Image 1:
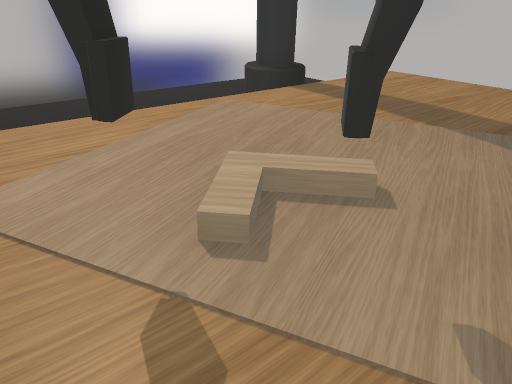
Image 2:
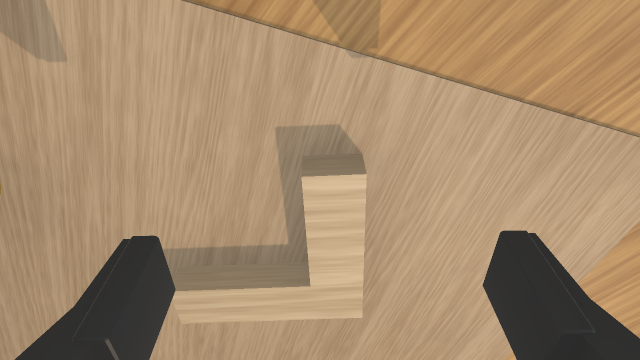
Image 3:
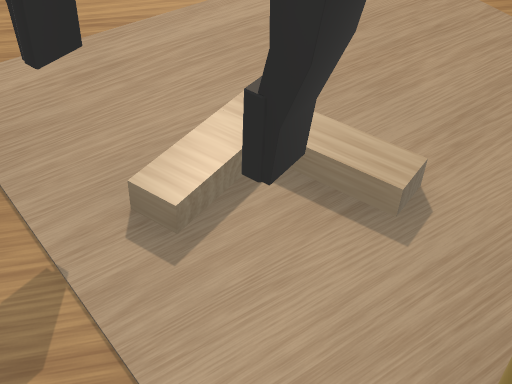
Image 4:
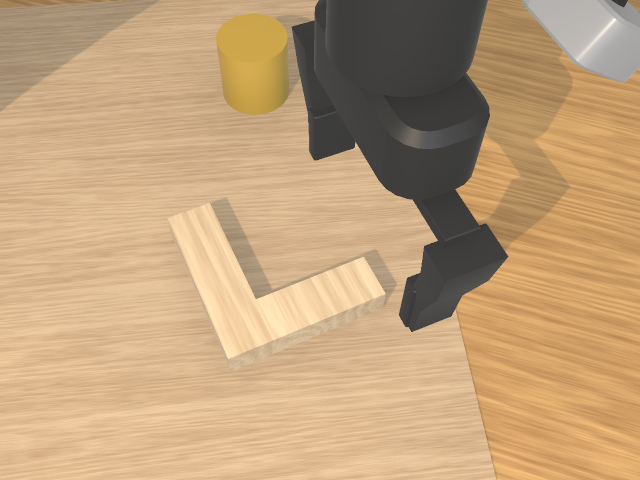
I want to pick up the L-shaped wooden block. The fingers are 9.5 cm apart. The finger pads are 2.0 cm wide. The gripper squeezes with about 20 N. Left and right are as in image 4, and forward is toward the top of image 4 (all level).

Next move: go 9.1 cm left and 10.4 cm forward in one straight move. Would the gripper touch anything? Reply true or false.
false
